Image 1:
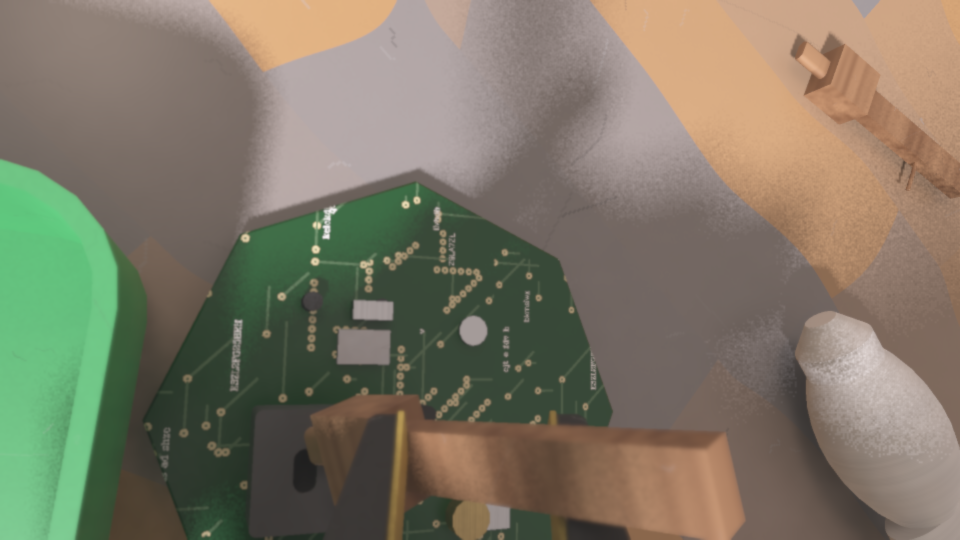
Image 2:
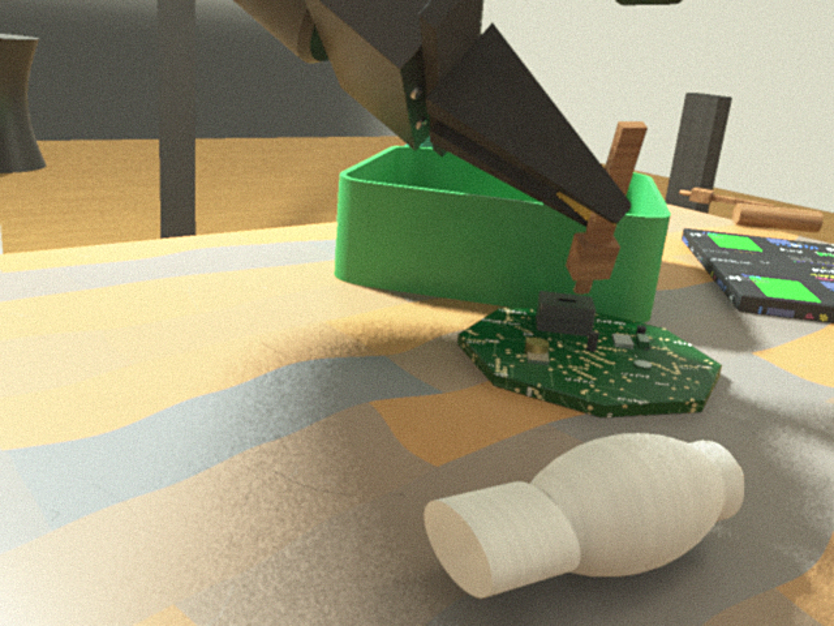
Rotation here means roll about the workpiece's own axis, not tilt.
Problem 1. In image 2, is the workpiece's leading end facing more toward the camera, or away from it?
away

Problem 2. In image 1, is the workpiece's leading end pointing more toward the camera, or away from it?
away

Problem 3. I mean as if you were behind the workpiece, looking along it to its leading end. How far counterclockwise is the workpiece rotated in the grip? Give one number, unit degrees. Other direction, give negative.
+20
